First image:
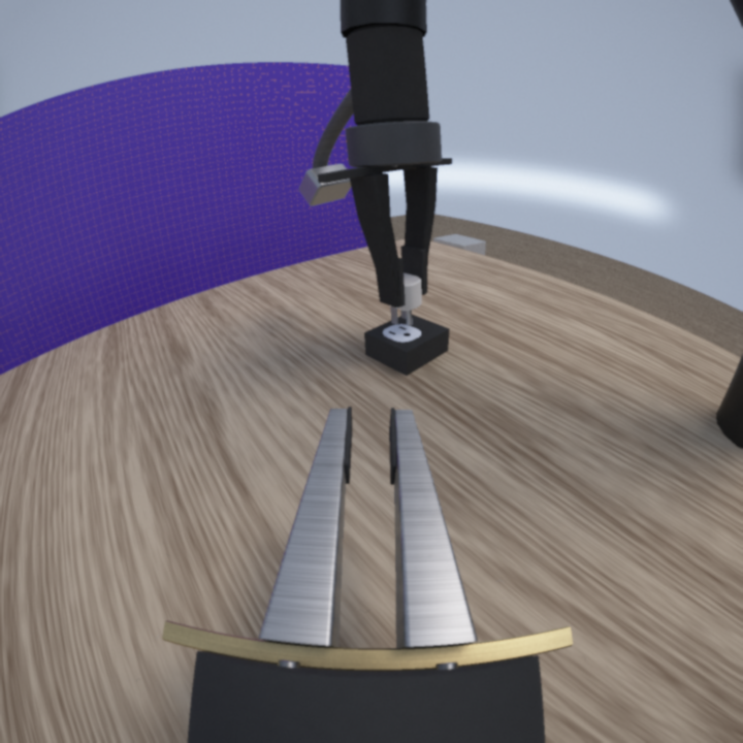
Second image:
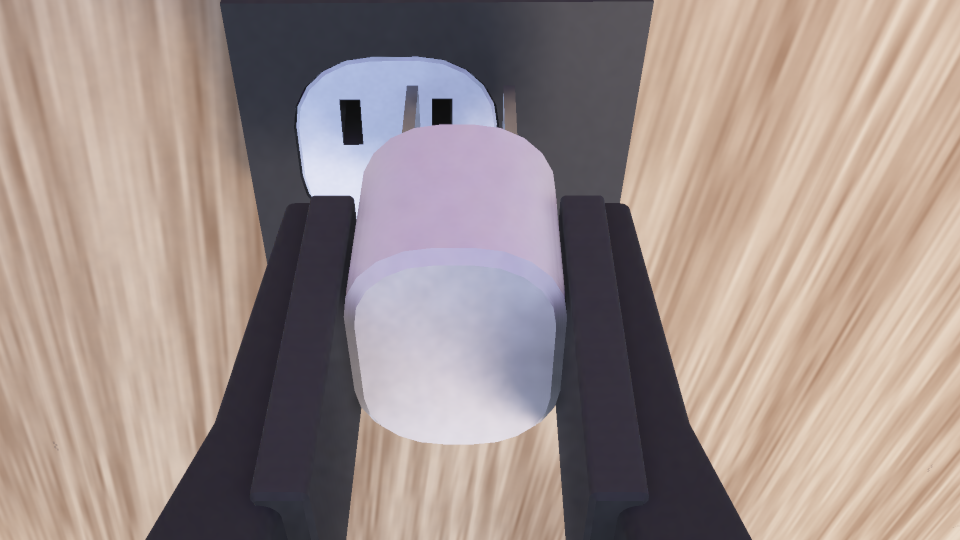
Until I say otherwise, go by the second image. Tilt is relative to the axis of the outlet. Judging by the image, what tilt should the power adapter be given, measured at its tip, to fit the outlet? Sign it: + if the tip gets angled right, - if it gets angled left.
-3°

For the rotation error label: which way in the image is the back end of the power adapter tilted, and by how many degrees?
Left, 3°

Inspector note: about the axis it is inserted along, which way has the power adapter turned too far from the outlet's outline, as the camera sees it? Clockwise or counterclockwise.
counterclockwise

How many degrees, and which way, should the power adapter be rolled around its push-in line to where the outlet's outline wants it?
2° clockwise.

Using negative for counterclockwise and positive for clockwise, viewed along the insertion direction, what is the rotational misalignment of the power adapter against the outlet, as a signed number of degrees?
-2°

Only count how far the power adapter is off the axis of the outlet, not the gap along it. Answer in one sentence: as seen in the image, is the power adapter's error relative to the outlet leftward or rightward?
Its error is rightward.

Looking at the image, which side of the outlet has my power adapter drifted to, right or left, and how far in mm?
Right, 9 mm

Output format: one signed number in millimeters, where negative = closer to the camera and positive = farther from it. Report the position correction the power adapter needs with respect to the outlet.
5
